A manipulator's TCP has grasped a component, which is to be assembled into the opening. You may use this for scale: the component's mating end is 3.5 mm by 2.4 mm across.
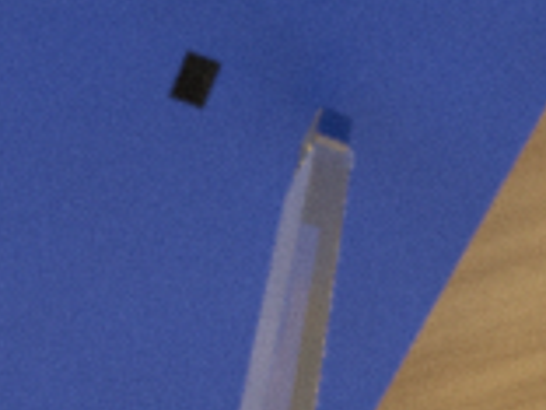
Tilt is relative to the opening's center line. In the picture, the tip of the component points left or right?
right
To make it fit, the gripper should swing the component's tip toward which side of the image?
Left
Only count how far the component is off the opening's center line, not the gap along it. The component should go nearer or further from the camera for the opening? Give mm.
Nearer, 3.2 mm.
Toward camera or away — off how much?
3.2 mm away from the camera.
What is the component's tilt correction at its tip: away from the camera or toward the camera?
The tip needs 9° away from the camera.
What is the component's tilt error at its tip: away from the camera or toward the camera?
The tip is off by 9° toward the camera.
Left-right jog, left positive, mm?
9.1 mm
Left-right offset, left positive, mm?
-9.1 mm
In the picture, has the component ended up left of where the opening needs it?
No
